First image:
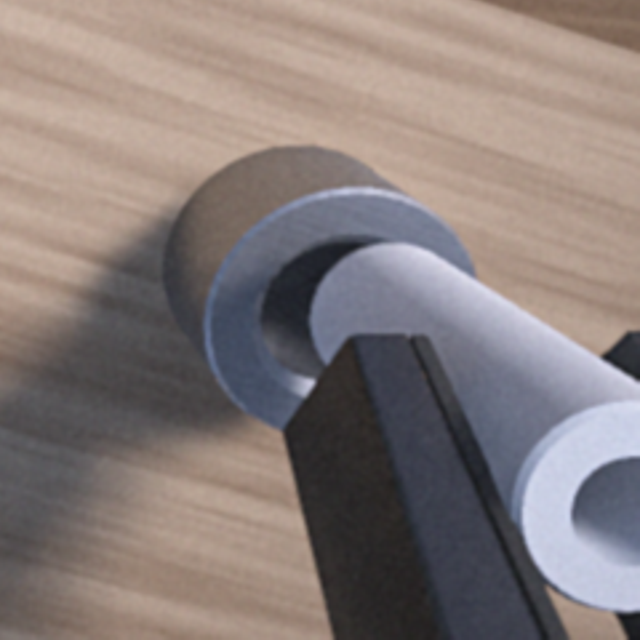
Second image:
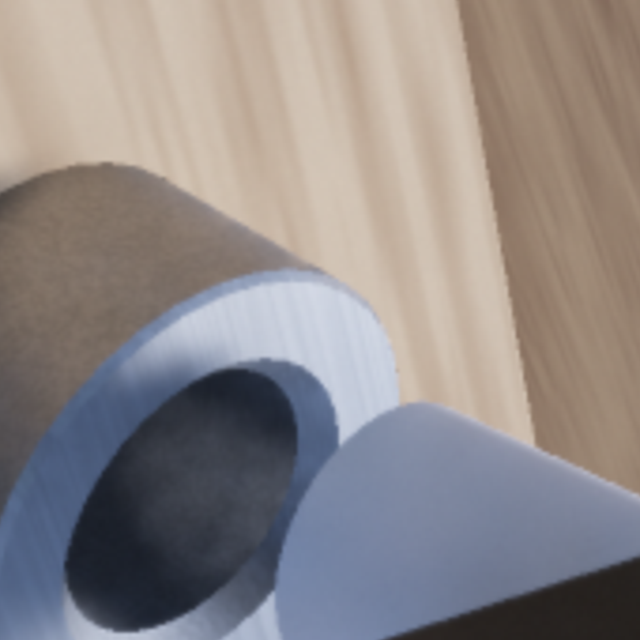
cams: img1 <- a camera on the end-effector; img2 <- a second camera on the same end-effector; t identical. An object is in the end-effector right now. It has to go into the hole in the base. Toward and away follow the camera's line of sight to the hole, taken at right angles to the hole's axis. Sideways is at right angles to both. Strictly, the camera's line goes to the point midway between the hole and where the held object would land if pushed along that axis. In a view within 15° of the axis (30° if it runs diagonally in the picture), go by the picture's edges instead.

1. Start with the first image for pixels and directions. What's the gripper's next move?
Tilt the object's rear end 2° toward the bottom of the picture and 6° away from the viewer, pivoting on its tip. Shift the object 0.28 cm toward the bottom of the picture and 0.26 cm away from the viewer. Then slide it straight in.
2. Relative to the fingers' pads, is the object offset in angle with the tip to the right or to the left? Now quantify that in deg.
Right, 3°
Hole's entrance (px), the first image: [343, 319]
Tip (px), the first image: [389, 318]
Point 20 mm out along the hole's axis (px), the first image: [481, 454]
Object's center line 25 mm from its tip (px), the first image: [593, 481]
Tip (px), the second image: [381, 541]
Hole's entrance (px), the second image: [204, 518]
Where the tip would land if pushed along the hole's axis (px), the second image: [257, 455]
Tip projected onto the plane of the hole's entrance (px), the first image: [348, 280]
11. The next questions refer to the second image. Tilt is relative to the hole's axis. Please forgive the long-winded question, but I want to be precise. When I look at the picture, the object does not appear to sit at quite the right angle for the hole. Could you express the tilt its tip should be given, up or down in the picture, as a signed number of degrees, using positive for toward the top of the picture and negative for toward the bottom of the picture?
+6°
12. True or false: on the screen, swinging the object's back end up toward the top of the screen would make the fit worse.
True
